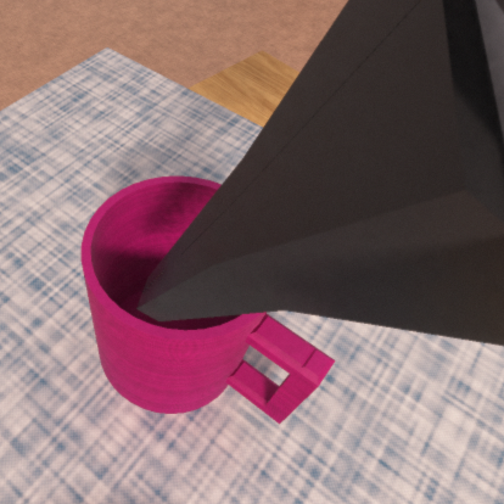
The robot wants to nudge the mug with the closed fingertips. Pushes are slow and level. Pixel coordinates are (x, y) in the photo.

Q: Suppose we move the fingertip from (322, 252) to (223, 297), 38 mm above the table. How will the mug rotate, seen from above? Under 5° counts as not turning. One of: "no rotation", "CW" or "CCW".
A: no rotation
